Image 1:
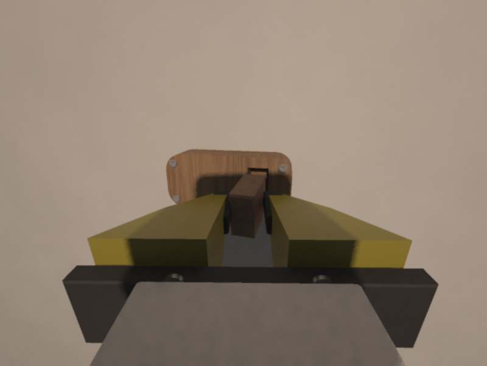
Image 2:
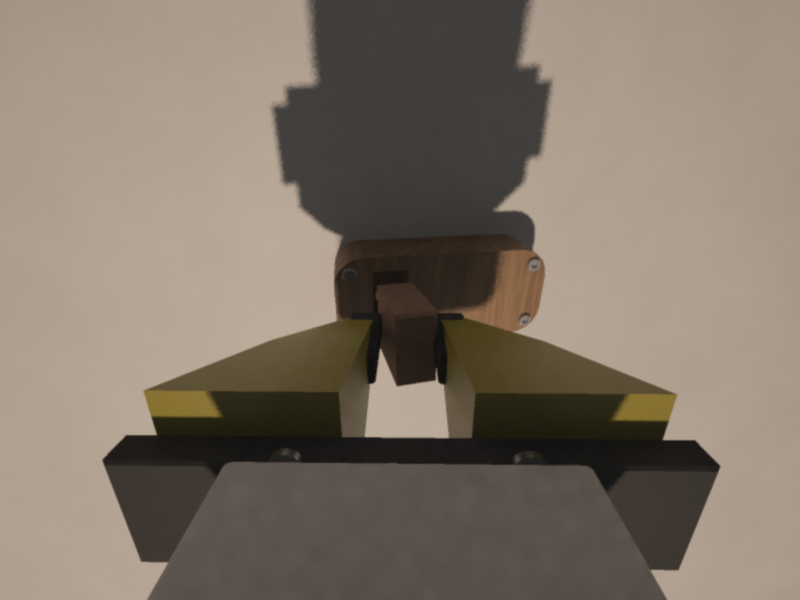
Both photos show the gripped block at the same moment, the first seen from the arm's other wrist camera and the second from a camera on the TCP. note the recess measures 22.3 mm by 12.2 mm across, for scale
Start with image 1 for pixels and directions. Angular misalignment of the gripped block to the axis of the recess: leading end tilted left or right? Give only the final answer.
right
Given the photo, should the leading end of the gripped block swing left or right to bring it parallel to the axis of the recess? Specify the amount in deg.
left, 3.1°
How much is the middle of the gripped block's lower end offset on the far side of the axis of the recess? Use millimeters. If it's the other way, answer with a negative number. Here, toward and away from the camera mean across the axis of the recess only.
0.0
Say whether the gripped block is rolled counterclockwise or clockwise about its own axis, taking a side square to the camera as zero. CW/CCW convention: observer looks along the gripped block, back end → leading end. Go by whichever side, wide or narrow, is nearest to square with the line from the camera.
counterclockwise
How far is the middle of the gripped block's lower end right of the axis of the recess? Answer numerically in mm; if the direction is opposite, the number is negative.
0.0
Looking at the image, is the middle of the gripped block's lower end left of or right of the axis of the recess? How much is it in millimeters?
0.0 mm
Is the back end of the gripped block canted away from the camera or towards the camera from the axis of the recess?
away
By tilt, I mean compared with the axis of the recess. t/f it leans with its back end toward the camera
false
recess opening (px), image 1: (257, 186)
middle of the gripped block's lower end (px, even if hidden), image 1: (255, 192)
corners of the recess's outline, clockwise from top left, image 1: (247, 167), (268, 168), (267, 205), (247, 203)
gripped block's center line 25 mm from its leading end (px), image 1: (242, 216)
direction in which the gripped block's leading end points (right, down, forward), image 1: [0.27, -0.39, 0.88]
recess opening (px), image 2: (390, 300)
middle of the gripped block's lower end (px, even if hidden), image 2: (394, 314)
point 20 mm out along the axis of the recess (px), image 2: (399, 329)
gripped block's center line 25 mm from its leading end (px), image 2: (415, 348)
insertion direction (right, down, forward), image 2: [-0.15, -0.44, 0.89]
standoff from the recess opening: 10.1 mm
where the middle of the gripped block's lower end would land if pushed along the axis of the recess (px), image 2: (390, 300)
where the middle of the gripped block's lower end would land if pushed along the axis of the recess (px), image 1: (257, 186)
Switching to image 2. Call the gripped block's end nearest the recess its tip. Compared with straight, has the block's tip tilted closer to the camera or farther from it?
Farther from the camera.
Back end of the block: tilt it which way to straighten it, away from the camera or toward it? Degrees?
Away from the camera, 4.5°
